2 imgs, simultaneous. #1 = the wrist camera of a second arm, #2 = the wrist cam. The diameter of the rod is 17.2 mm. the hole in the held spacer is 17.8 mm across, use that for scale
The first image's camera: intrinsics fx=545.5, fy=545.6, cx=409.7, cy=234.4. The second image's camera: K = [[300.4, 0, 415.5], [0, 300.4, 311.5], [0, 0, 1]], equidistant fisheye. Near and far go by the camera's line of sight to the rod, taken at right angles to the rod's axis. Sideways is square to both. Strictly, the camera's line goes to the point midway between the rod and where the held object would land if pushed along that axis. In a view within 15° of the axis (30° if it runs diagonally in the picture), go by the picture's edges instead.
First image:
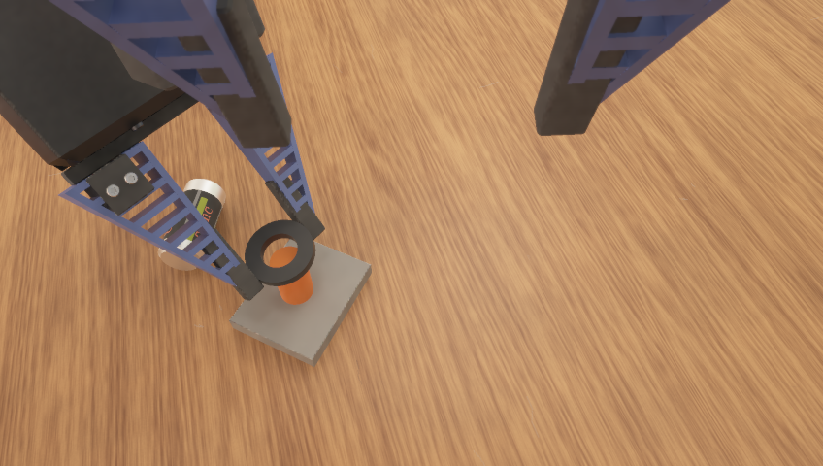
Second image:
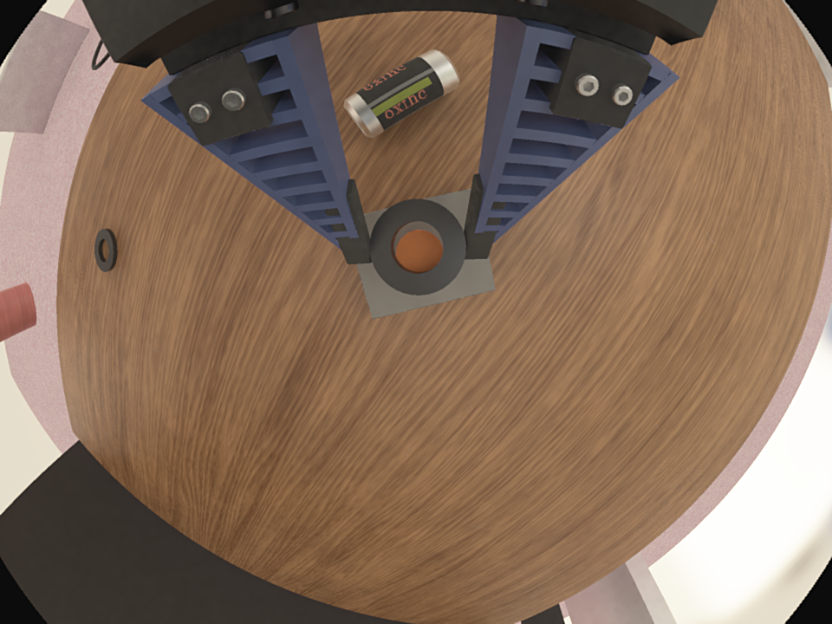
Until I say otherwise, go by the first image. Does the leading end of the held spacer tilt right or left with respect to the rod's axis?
Right
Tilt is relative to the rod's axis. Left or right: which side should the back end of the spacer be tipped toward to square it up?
Right
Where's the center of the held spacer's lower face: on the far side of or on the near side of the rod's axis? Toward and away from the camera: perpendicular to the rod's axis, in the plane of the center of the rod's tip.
Far side
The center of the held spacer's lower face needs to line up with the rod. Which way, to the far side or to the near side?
Near side
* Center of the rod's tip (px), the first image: (287, 260)
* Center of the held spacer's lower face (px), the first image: (281, 254)
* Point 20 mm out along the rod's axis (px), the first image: (279, 236)
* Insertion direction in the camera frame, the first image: [-0.01, 0.58, 0.81]
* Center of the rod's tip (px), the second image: (419, 253)
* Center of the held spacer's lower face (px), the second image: (418, 246)
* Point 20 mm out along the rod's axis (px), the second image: (420, 259)
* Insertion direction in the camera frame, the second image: [0.00, -0.28, 0.96]
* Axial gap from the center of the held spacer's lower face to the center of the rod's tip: 3.3 mm
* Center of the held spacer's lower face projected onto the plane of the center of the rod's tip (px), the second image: (418, 246)
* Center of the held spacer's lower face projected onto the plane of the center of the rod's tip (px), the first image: (283, 258)
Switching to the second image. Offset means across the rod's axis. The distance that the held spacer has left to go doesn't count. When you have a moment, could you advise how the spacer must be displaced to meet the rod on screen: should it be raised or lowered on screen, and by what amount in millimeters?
Lowered, 2.7 mm
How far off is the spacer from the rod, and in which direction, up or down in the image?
2.7 mm up
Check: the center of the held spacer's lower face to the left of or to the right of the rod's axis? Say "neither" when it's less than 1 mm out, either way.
neither
